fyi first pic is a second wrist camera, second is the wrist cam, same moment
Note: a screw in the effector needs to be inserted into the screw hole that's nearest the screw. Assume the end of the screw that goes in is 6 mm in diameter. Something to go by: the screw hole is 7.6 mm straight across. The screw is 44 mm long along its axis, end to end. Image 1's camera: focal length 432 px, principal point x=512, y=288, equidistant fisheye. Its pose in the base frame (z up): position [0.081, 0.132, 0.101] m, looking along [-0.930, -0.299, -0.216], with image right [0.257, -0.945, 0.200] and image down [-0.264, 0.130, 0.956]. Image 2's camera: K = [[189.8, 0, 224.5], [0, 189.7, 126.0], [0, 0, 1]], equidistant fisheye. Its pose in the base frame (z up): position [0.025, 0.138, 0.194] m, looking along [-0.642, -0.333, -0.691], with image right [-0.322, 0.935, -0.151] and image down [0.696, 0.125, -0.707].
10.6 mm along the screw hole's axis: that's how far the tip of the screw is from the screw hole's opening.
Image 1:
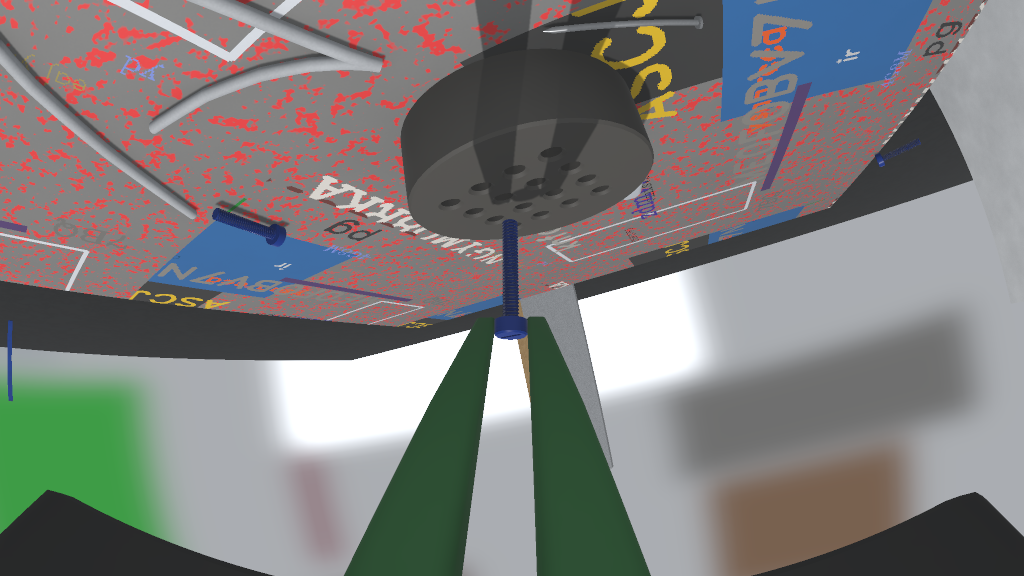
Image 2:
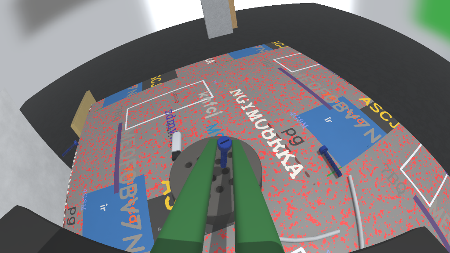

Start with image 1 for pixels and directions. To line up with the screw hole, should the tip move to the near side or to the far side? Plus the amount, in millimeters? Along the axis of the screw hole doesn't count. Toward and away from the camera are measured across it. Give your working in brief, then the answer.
Image 1: tip at x=509, y=222, screw hole at x=504, y=199
Image 2: tip at x=223, y=165, screw hole at x=225, y=170
Let g be the gap along the axis, d the offset away from image 1's camera, and s the offset to the right in image 1
s ≈ 0.1 mm
In image 1 it looks 9.2 mm out along the axis: 0.91 g + 0.41 d = 9.2
In image 2 it looks 4.9 mm out along the axis: 0.55 g + 0.81 d + 0.19 s = 4.9
Solving: g = 10.7 mm, d = -1.2 mm
So: far side, 1.2 mm

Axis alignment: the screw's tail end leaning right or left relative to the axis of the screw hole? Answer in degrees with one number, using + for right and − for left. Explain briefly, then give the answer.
Tip at x=509, y=222
30 mm back along its center line: x=510, y=296
If it were straight, that would be at x=526, y=298
The difference has a component of 14.8 px left
At about 2.79 px/mm, that's 14.8 / 2.79 = 5.3 mm
Its tail end leans asin(5.3 / 30) = 10° that way, so its tip points right
So: -10

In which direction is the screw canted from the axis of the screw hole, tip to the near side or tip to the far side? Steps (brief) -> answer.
If it were straight, the screw would be seen about 69° from end-on
It's seen about 60° from end-on
Its tail end leans 69 - 60 = 9° to the near side, so its tip points to the far side
So: far side
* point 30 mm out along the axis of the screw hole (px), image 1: x=520, y=271
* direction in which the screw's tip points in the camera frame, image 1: [-0.01, -0.93, 0.36]
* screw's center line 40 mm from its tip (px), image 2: x=224, y=144
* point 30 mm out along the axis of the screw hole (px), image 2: x=220, y=152
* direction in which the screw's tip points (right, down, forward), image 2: [-0.03, 0.59, 0.80]
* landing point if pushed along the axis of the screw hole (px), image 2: x=225, y=171
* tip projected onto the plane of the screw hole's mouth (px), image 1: x=504, y=197

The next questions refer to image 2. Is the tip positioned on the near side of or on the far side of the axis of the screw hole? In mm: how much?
near side, 1.1 mm
